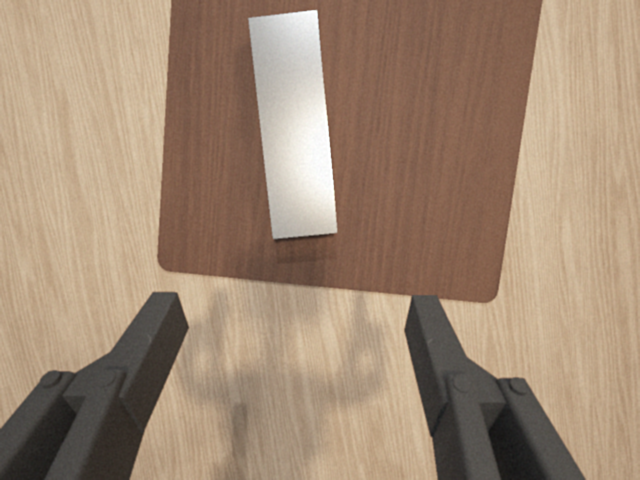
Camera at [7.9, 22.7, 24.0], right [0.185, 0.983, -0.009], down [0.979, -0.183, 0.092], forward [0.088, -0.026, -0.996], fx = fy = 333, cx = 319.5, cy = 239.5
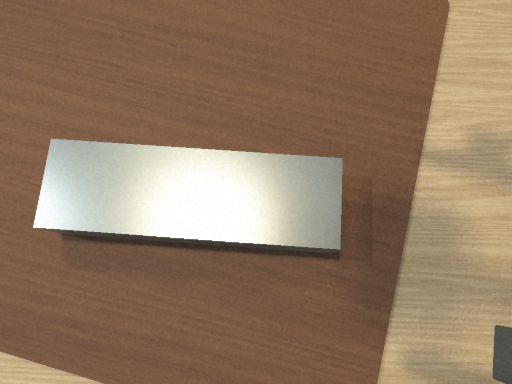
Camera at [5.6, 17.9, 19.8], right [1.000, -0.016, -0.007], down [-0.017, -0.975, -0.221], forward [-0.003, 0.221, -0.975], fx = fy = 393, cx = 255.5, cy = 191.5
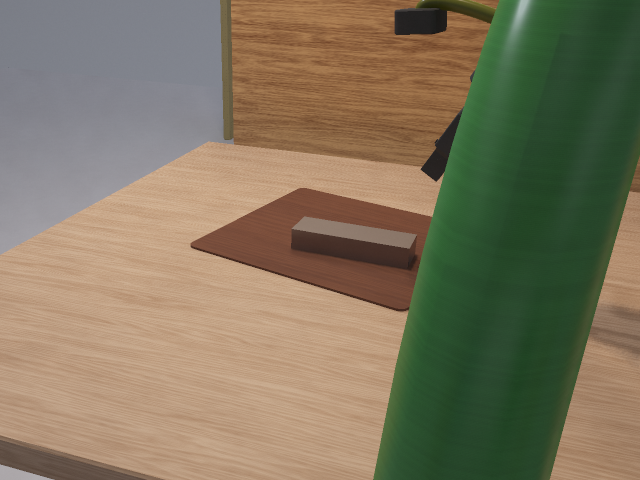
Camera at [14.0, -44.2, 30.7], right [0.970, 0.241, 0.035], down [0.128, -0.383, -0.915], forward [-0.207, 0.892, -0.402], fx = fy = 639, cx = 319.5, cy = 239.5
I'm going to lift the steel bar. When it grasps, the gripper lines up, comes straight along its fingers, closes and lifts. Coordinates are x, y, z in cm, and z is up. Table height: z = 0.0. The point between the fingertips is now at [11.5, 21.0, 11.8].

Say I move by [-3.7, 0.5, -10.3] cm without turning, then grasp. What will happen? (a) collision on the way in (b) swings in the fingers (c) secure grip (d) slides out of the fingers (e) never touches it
b
